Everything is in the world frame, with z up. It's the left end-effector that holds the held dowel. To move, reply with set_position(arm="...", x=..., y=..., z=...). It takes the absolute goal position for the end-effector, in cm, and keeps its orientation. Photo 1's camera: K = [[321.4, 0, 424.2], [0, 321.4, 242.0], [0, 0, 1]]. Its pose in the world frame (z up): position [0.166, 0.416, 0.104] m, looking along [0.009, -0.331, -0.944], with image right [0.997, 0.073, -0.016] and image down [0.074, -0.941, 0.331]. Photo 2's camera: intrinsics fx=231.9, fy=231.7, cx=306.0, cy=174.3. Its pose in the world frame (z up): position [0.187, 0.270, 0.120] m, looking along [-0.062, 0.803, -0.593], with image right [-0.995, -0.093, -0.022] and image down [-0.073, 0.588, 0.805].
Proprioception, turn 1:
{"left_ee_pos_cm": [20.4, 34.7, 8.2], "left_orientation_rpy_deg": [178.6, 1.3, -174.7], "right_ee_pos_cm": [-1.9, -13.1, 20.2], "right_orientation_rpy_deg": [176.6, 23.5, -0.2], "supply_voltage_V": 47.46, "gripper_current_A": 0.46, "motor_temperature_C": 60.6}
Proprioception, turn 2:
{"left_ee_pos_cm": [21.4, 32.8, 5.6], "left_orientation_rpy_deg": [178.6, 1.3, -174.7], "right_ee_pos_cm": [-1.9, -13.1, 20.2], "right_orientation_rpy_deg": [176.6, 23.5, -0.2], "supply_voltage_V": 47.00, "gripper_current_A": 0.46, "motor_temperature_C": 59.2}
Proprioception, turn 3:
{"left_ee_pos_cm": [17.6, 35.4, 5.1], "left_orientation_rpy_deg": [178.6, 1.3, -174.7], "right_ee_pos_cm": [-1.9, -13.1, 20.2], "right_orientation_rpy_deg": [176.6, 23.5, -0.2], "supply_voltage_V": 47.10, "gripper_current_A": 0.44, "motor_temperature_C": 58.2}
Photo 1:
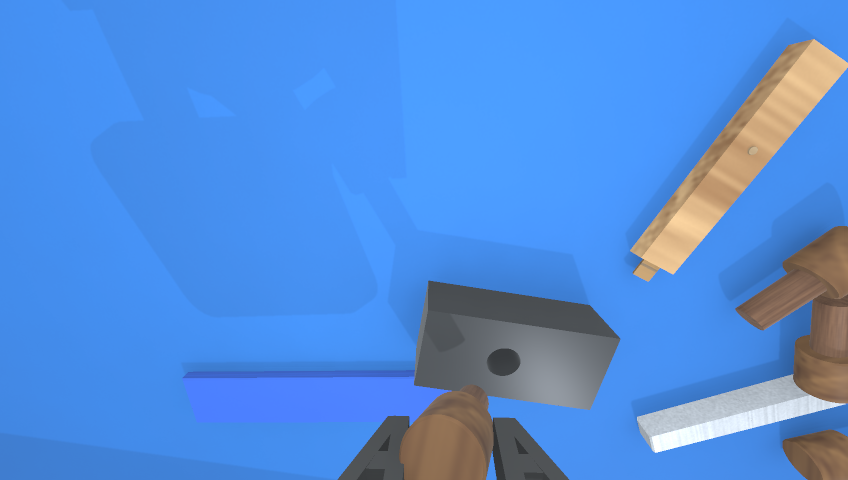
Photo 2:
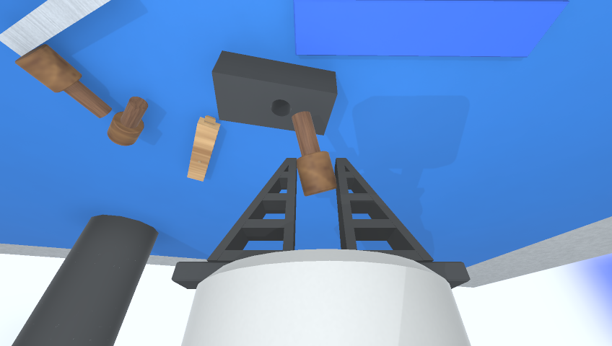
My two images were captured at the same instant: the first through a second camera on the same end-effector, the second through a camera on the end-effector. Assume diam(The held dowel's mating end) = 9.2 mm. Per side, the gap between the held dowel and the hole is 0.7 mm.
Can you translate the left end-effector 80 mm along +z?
set_position(arm="left", x=17.6, y=35.4, z=13.1)

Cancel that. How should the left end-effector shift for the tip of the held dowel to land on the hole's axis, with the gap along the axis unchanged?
set_position(arm="left", x=18.7, y=35.9, z=5.1)
